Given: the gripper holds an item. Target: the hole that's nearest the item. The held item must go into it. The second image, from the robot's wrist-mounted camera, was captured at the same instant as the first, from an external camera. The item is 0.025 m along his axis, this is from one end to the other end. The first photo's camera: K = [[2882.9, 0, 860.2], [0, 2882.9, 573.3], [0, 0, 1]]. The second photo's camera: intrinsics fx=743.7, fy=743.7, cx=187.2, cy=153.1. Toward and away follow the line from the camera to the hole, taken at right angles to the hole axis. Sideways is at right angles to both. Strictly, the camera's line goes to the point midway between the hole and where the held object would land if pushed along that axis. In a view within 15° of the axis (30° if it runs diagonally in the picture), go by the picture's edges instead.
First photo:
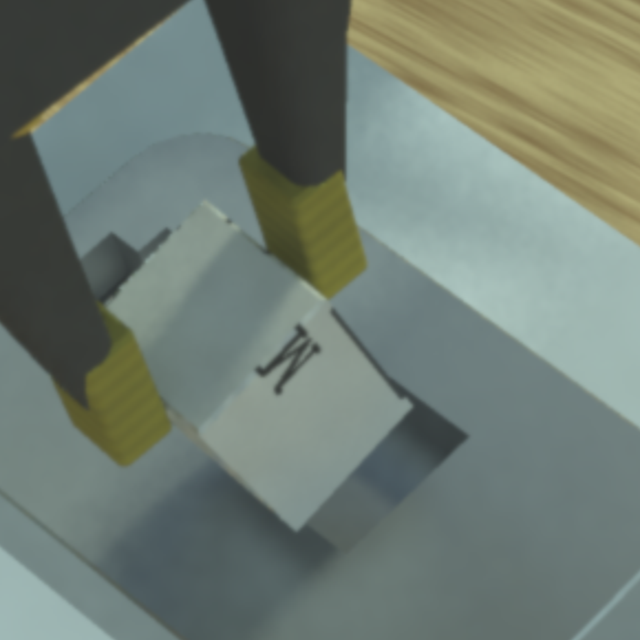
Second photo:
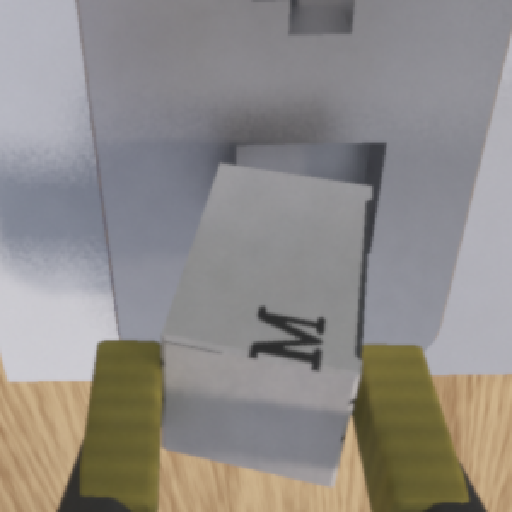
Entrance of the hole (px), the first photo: [345, 446]
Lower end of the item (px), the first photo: [298, 421]
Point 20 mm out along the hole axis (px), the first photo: [309, 333]
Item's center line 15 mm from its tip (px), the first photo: [243, 360]
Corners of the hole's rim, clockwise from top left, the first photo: [220, 457], [344, 343], [470, 436], [346, 554]
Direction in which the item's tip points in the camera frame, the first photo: [0.16, 0.32, 0.93]
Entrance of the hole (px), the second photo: [307, 202]
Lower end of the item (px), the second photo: [288, 229]
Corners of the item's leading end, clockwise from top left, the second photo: [221, 161], [372, 184], [350, 292], [215, 268]
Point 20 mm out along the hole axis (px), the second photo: [331, 327]
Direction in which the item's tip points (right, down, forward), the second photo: [0.23, -0.56, 0.79]
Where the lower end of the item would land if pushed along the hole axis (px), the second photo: [282, 192]
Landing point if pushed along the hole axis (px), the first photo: [311, 458]
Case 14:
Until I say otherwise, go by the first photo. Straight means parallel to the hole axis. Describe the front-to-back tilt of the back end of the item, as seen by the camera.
Leaning toward the camera
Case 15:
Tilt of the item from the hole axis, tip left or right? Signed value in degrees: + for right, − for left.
11
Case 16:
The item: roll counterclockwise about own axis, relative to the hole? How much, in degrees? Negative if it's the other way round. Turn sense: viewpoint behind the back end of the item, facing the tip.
-3
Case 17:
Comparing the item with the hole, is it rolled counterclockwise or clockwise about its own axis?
Clockwise
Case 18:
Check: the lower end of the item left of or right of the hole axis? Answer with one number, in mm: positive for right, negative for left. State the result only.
-4
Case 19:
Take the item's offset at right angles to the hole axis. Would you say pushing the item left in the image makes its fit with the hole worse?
Yes
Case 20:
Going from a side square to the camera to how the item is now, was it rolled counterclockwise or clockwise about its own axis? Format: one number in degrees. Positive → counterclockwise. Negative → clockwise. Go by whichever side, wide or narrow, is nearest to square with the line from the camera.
6
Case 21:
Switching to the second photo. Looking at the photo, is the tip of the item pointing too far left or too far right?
It's pointing too far right.
